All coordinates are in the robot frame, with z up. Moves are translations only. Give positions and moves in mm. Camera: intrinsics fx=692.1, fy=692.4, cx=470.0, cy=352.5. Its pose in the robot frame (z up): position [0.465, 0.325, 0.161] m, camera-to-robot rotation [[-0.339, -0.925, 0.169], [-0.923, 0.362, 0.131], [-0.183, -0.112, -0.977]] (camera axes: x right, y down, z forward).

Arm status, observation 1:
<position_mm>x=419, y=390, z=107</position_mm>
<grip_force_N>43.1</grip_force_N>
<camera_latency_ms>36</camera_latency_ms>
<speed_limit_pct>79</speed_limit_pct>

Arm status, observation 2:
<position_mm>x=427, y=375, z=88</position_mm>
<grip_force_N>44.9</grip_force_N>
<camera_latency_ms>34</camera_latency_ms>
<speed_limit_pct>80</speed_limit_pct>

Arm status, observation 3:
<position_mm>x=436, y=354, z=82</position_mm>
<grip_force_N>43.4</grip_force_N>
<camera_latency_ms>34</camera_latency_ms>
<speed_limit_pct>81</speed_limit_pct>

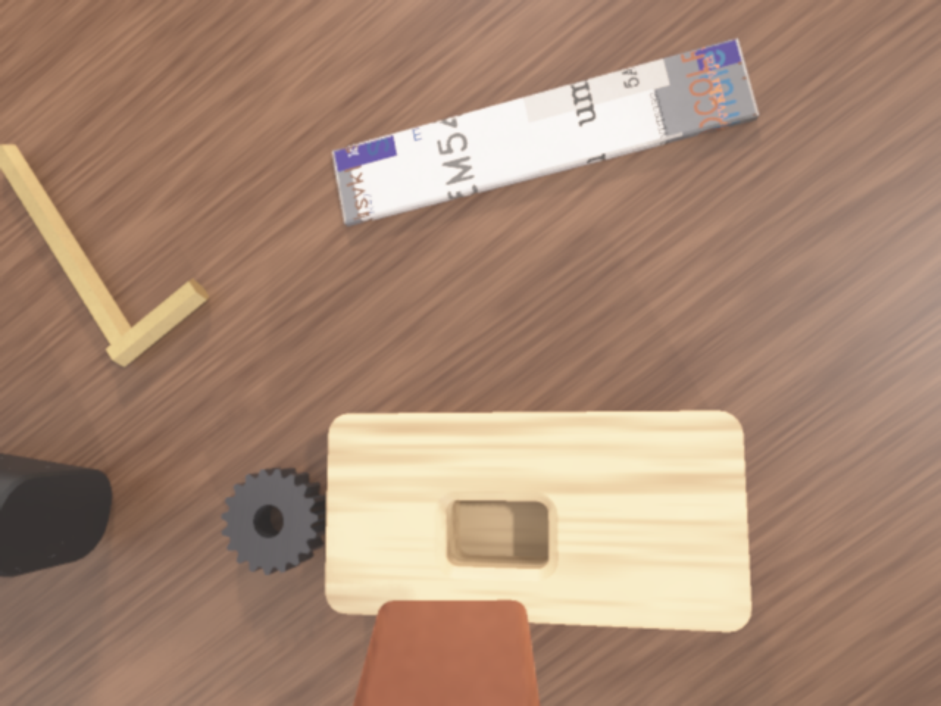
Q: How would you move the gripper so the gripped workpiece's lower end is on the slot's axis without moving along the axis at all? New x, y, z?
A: x=444, y=352, z=82
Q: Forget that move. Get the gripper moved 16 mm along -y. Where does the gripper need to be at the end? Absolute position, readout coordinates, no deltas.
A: x=436, y=338, z=82
